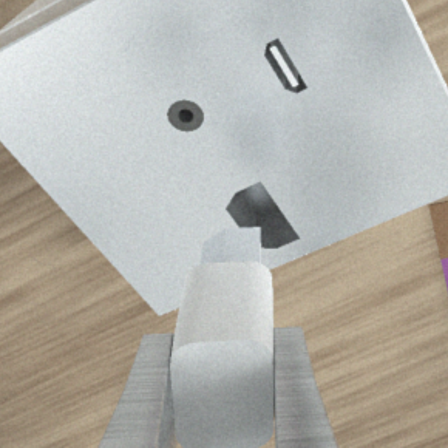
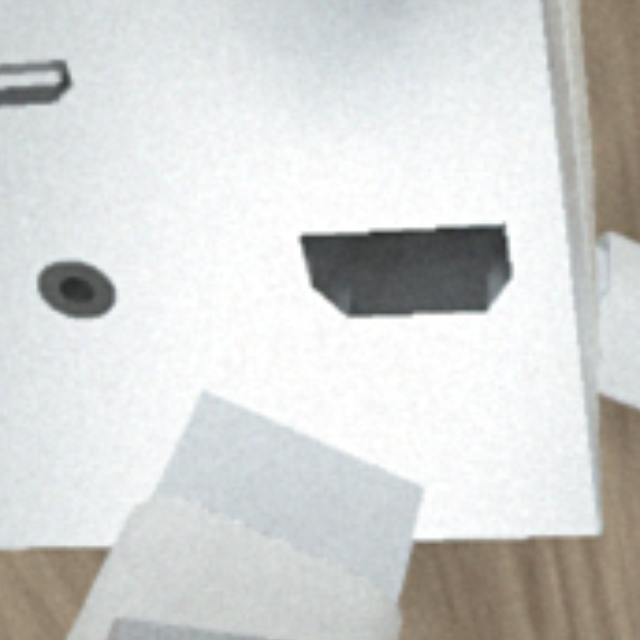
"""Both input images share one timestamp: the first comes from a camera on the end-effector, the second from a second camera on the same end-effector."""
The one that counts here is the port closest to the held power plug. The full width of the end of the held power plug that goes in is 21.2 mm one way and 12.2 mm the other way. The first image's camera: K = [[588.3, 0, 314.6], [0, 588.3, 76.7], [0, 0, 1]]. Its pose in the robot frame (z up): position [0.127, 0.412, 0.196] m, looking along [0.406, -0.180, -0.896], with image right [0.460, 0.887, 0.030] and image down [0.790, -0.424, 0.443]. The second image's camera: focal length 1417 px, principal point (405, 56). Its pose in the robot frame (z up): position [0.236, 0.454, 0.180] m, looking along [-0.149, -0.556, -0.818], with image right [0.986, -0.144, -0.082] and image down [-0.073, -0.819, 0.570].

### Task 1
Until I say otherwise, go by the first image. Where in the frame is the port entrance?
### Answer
(260, 219)
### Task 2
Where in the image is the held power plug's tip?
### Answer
(233, 270)
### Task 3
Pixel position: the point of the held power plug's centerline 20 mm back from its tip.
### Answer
(228, 336)
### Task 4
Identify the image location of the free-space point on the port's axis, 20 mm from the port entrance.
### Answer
(255, 276)
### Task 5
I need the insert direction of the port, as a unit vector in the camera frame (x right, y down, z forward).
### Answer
[-0.03, -0.44, 0.90]
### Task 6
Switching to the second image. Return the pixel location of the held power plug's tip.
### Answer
(293, 479)
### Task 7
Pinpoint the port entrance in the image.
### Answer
(408, 273)
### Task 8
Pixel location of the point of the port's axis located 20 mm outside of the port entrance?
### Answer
(391, 426)
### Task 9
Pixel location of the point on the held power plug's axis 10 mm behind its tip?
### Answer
(261, 567)
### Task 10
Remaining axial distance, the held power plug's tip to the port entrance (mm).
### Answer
25.2 mm
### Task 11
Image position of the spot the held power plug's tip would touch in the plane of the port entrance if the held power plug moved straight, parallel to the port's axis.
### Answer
(329, 280)
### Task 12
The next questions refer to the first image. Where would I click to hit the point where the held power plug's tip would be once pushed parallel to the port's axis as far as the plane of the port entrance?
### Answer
(242, 197)
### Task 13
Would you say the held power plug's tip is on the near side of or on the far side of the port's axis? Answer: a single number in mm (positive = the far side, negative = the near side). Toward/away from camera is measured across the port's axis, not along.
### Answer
-6.6
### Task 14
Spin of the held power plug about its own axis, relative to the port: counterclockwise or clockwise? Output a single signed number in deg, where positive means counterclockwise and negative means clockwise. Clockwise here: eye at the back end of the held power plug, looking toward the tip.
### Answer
-28
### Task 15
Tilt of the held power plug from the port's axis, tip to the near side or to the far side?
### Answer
far side
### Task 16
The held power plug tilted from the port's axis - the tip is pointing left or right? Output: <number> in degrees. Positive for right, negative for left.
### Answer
-2
